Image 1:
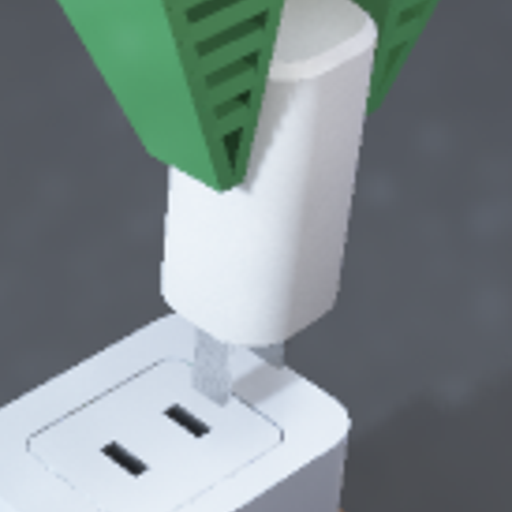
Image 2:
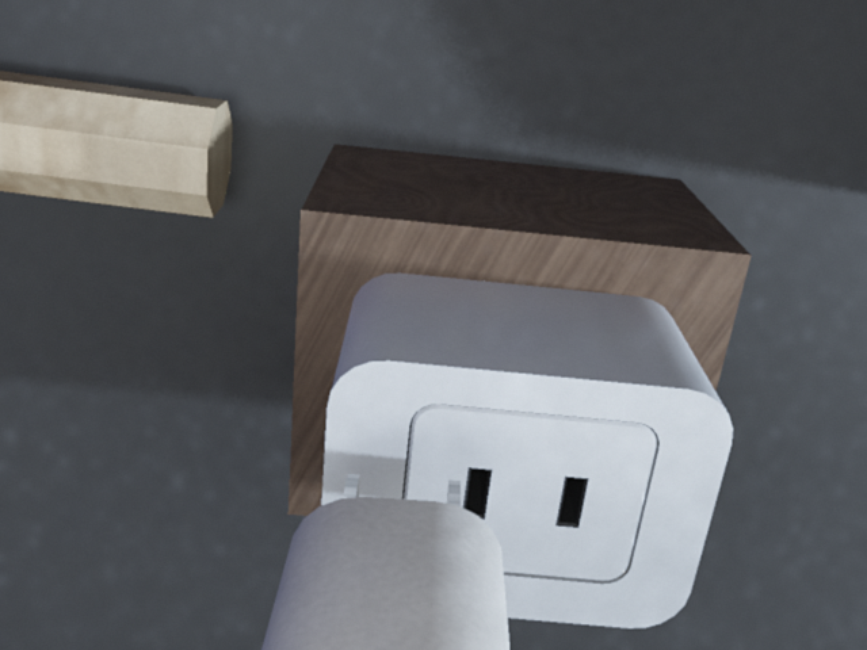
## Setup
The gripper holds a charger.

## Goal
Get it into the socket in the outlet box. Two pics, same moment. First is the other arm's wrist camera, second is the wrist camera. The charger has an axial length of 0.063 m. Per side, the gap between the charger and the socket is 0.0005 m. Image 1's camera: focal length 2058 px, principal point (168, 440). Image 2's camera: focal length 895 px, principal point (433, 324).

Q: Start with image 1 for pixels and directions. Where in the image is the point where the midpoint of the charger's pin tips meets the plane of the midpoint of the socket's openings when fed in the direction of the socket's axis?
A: (237, 395)
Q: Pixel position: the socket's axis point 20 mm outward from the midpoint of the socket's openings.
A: (161, 335)
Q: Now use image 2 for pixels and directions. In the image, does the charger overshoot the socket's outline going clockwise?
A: No.
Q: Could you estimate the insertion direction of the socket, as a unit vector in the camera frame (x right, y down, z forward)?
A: [0.01, -0.41, 0.91]
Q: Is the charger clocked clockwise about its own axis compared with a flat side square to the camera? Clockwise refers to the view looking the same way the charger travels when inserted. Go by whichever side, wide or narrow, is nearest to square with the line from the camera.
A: no
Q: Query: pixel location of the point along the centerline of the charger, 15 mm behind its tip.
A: (396, 571)
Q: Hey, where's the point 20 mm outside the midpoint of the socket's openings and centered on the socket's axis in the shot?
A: (539, 602)
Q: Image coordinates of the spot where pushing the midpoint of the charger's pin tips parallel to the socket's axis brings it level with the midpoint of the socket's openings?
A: (404, 481)
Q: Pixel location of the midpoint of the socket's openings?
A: (524, 498)
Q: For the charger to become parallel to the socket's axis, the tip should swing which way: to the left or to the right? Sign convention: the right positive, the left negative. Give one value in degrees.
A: 0
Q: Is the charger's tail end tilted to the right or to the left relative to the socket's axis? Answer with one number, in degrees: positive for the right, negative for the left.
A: 0
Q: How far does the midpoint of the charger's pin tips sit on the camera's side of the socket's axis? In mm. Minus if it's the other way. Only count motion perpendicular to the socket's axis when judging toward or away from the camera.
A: 3.2
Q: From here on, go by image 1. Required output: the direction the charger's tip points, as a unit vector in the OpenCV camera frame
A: [-0.06, 0.73, 0.68]
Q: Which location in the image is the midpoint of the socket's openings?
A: (156, 439)
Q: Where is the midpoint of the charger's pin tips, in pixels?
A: (238, 378)
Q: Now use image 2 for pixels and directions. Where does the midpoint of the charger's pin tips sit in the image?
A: (403, 496)
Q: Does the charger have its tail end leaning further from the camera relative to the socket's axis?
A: no
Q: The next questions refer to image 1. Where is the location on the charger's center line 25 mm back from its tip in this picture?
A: (254, 246)
